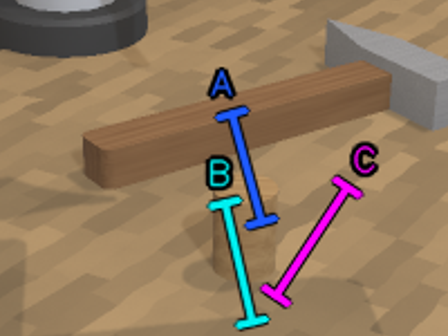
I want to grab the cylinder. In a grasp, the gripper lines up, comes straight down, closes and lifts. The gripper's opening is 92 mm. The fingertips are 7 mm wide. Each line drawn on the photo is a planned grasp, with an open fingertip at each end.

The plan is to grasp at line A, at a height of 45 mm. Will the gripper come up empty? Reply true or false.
true
